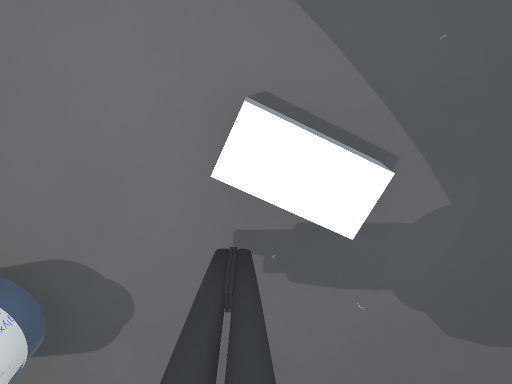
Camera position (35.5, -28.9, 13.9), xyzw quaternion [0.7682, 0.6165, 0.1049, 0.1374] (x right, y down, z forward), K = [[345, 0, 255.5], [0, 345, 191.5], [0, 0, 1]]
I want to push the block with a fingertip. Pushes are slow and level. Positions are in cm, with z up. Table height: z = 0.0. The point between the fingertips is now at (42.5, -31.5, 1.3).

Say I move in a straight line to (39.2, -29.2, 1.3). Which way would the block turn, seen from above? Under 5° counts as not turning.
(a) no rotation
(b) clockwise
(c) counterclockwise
b
